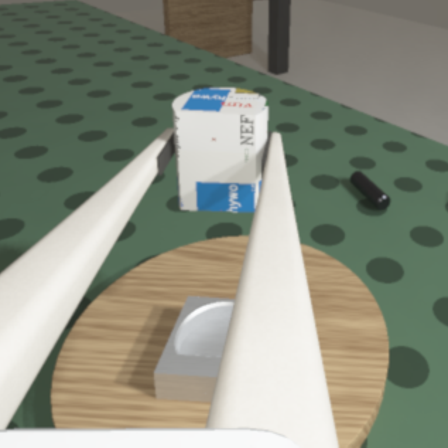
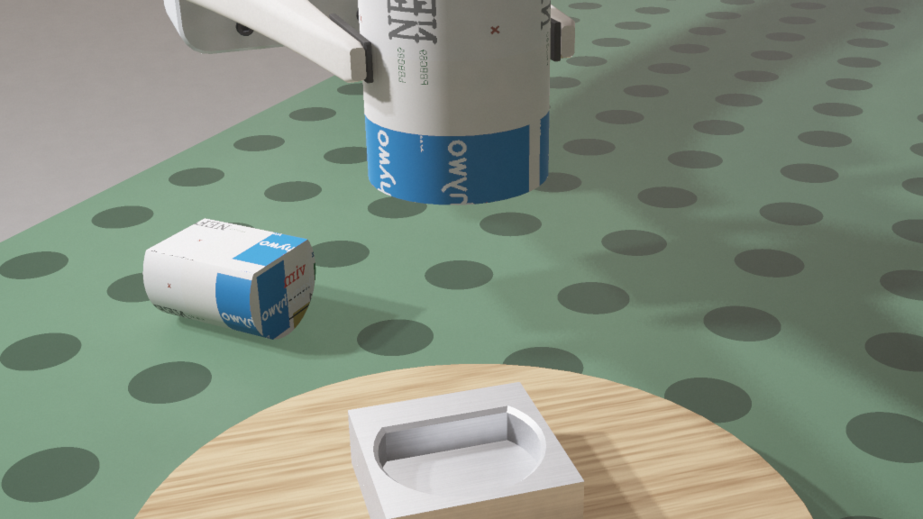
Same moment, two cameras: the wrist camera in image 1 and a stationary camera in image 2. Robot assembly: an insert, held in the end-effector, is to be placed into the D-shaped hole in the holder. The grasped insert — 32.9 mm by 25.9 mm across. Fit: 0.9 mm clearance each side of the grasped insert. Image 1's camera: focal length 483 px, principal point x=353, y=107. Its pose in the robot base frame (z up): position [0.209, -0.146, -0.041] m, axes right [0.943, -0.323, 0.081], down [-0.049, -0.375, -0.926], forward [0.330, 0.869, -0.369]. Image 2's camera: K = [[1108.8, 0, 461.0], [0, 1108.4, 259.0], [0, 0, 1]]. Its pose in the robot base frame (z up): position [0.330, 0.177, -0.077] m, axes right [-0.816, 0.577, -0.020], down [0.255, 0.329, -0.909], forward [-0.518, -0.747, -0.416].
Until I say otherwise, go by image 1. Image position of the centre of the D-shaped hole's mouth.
x=220, y=334
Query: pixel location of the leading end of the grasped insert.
x=223, y=197
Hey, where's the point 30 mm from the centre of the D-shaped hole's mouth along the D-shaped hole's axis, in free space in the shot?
x=218, y=277
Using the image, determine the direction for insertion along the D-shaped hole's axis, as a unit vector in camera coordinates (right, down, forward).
[-0.08, 0.93, 0.37]
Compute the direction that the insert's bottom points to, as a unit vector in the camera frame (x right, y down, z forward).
[-0.08, 0.93, 0.37]
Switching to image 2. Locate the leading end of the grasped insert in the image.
x=458, y=171
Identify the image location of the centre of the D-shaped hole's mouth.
x=459, y=443
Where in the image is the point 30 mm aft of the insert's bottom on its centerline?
x=454, y=6
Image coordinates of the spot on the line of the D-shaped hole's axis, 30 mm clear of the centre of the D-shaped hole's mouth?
x=456, y=318
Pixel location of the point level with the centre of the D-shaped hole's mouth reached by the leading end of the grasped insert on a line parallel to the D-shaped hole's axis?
x=464, y=461
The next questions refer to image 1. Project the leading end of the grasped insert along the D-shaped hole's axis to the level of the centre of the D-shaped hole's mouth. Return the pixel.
x=225, y=322
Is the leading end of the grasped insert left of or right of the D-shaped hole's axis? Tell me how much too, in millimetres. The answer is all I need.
right, 2.4 mm
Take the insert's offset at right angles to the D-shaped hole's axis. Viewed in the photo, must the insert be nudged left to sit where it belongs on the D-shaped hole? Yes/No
Yes
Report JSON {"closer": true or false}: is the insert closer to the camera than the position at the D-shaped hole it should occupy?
{"closer": false}
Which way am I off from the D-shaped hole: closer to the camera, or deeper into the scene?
Deeper into the scene.
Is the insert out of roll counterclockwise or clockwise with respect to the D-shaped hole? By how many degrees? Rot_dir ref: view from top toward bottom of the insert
counterclockwise, 4°
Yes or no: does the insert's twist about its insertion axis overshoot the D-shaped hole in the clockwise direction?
No
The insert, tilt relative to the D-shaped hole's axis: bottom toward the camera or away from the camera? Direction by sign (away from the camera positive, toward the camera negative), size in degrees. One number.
0
